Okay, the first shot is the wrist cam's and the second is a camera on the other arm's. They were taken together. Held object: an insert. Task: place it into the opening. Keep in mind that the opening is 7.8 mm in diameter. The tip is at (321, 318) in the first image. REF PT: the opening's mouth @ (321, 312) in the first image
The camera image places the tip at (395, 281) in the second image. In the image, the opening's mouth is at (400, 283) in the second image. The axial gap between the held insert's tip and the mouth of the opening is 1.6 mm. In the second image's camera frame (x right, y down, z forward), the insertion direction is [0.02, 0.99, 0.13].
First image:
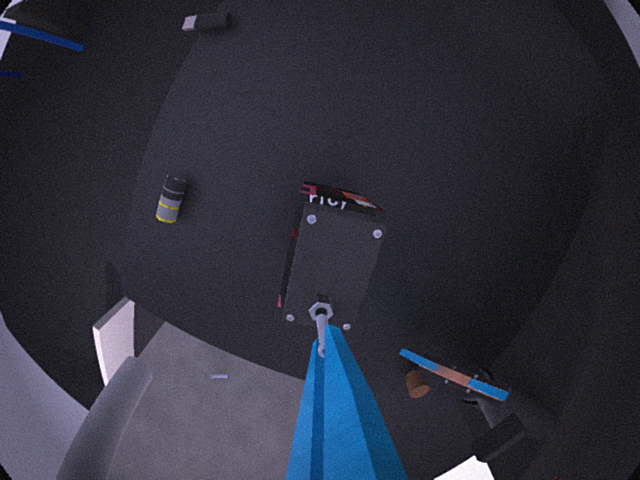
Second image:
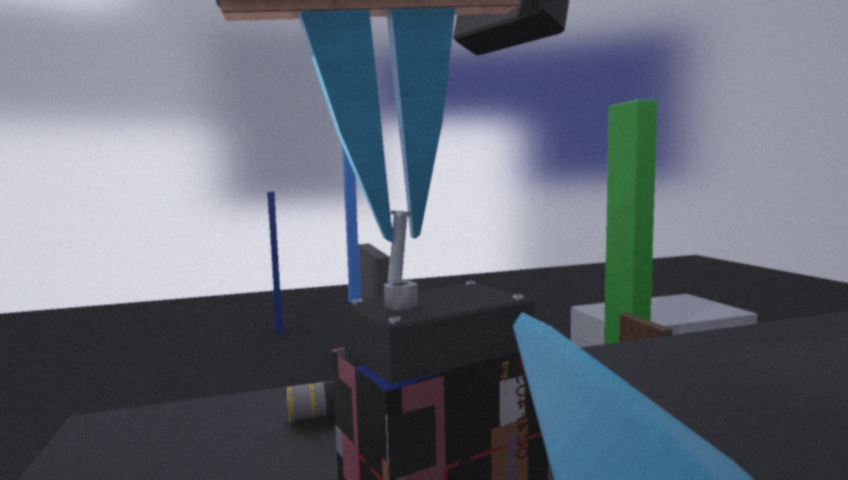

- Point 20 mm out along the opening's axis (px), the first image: (322, 333)
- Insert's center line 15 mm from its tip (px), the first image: (323, 332)
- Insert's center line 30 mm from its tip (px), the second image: (400, 217)
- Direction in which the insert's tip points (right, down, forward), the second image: [-0.09, 0.99, 0.09]
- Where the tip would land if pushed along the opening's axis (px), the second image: (395, 284)
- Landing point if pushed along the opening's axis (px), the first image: (321, 317)

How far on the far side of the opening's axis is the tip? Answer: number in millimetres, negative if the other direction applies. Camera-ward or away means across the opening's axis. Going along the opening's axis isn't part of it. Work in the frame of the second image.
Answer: -2.3

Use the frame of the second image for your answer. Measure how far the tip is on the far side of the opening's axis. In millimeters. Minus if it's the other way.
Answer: -2.3

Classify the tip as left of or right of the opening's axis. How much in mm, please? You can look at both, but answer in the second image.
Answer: Left, 2.5 mm

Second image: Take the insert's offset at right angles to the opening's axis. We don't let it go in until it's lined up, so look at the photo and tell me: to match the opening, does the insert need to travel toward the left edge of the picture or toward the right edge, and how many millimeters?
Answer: Toward the right edge, 2.5 mm

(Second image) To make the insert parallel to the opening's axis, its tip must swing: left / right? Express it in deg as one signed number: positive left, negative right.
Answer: -7

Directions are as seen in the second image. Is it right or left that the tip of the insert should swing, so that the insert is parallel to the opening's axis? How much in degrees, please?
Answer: Right, 7 degrees
